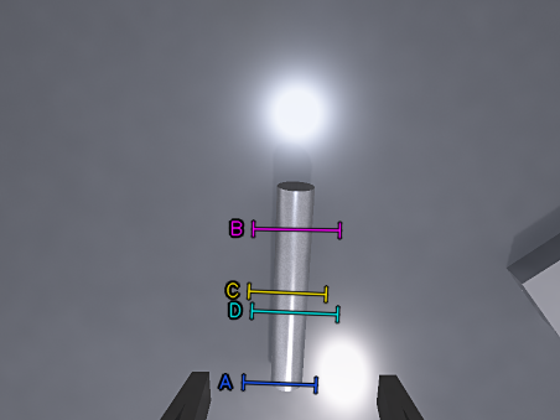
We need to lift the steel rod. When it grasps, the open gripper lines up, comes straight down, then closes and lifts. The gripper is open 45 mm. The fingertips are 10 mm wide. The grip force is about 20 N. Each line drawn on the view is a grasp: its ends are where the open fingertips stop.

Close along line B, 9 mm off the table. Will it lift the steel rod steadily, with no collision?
Yes.
